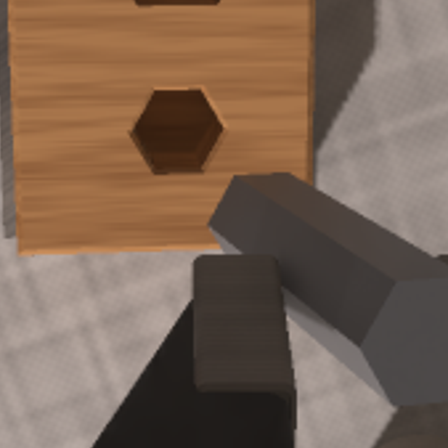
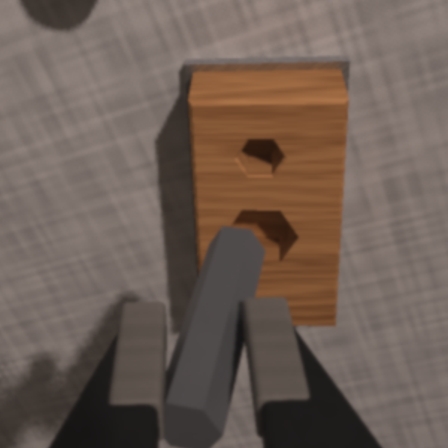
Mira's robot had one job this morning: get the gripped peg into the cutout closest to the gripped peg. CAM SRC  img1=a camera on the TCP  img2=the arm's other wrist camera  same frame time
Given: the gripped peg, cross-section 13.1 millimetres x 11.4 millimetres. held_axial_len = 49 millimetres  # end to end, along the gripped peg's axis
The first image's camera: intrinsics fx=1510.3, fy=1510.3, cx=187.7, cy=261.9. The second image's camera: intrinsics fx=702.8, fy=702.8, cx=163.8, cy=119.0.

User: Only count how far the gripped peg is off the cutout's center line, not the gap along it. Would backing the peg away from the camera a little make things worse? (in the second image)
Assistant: No
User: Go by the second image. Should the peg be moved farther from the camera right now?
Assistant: Yes
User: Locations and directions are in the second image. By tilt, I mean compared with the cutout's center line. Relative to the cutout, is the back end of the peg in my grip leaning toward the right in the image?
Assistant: No
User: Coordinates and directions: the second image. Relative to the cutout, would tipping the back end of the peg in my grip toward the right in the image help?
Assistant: Yes
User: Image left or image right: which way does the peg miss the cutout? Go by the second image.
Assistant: Image left
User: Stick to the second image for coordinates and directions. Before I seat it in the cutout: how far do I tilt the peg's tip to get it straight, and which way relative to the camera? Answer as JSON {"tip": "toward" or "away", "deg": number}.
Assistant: {"tip": "away", "deg": 2}
